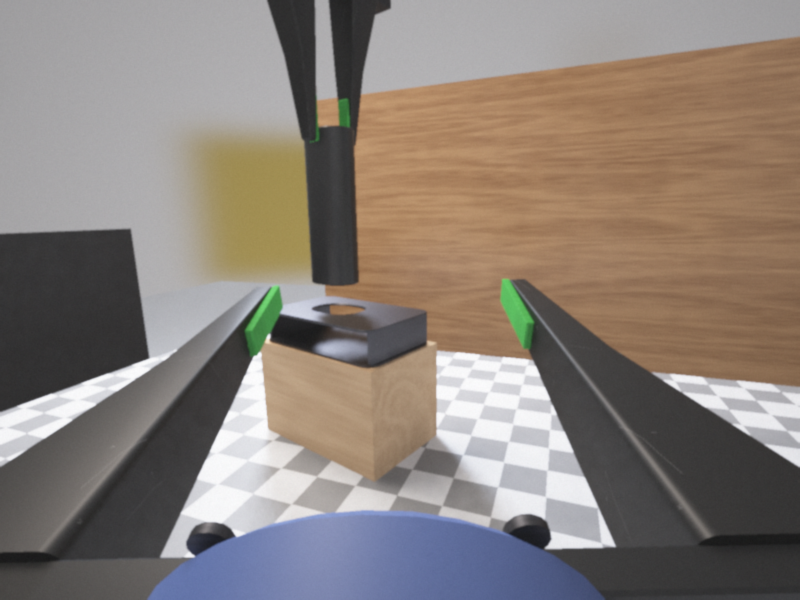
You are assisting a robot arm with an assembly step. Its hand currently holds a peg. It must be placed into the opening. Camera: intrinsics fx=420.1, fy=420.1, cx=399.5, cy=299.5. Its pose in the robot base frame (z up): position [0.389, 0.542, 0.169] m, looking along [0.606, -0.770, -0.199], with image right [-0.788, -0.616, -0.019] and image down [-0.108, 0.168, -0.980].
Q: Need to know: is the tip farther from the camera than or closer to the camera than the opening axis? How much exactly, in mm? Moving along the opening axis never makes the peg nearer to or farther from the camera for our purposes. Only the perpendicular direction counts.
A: Can't tell exactly from this view: probably between 4.0 mm closer and 11.0 mm farther. I'd look again from closer, or from another side.

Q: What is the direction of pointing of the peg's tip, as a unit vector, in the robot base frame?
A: [0.00, 0.00, -1.00]

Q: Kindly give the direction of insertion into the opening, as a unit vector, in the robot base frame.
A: [0.00, 0.00, -1.00]

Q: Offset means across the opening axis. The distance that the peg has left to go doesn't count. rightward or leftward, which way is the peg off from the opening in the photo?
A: leftward

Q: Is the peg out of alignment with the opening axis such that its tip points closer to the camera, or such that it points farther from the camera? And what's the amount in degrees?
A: 0 degrees

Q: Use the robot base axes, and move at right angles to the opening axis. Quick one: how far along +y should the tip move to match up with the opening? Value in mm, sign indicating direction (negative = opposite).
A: -1.2
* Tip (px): [335, 282]
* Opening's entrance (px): [338, 308]
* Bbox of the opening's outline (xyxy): [312, 303, 364, 314]
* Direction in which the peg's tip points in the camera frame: [0.02, 0.98, 0.20]
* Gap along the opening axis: 20.2 mm
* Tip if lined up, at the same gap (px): [337, 282]
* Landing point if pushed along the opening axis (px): [336, 308]
